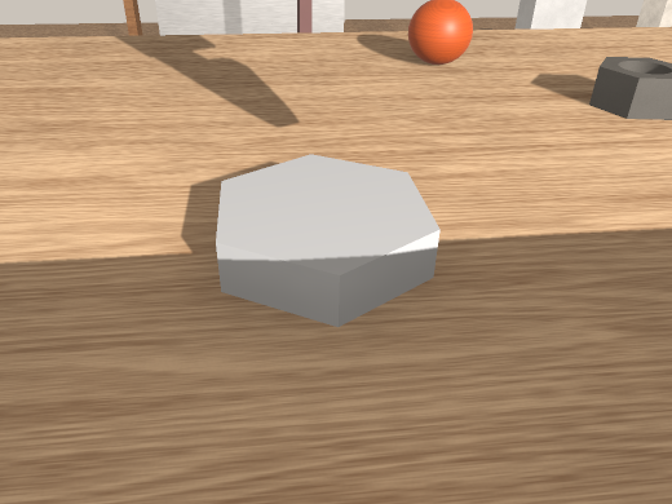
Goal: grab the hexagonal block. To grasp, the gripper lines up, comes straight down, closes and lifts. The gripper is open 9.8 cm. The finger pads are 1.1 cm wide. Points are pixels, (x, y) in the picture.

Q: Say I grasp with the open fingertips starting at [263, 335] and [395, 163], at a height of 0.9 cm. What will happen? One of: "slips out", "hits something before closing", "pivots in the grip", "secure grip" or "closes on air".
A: secure grip
